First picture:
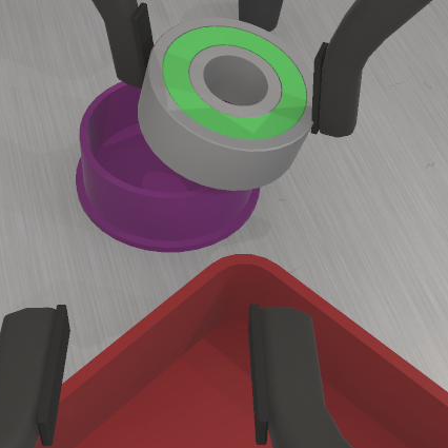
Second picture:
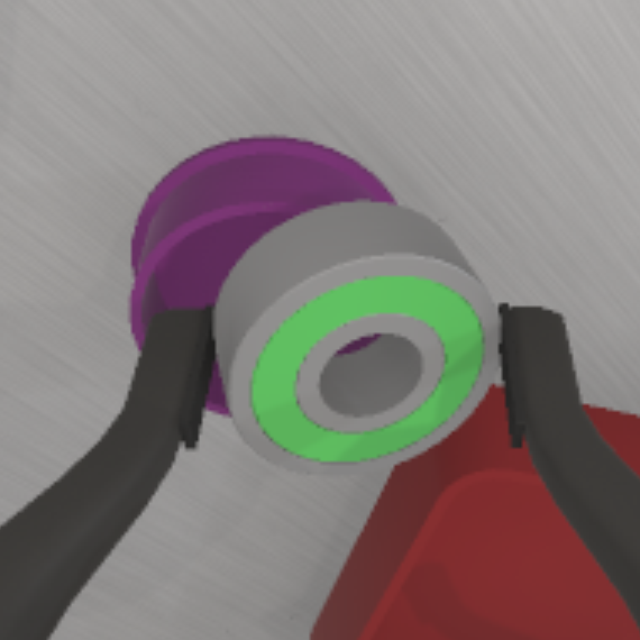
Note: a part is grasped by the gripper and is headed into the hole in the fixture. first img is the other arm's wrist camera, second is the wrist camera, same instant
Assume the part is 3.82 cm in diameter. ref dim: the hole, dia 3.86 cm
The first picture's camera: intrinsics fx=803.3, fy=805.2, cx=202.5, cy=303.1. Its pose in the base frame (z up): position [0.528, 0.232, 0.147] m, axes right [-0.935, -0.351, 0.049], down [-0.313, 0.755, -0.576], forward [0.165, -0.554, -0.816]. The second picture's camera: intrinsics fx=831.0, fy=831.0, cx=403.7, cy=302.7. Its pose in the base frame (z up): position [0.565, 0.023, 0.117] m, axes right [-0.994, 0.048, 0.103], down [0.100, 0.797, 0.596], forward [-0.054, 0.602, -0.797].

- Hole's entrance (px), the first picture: (169, 131)
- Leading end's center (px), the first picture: (219, 122)
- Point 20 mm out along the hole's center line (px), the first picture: (171, 61)
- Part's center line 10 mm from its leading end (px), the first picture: (231, 92)
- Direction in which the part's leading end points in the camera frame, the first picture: [-0.24, 0.48, 0.84]
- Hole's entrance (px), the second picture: (273, 322)
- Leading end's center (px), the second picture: (345, 316)
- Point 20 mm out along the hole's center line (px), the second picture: (269, 415)
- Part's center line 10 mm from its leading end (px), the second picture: (364, 359)
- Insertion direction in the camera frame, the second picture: [-0.10, -0.60, 0.80]
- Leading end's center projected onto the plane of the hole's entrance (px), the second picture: (344, 299)
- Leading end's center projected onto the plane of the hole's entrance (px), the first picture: (218, 136)
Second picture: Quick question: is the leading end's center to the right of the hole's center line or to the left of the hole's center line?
Right
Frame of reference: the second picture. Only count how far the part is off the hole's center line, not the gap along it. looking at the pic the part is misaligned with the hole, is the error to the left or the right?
to the right
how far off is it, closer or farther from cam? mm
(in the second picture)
closer, 4 mm
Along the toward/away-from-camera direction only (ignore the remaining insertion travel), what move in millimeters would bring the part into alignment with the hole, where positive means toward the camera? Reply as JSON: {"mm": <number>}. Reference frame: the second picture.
{"mm": -4}
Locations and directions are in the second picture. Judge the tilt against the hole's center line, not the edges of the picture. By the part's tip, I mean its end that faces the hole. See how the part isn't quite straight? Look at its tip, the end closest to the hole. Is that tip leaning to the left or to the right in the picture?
Left
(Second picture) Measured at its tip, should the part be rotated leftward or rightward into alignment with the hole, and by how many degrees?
Rightward, 12°
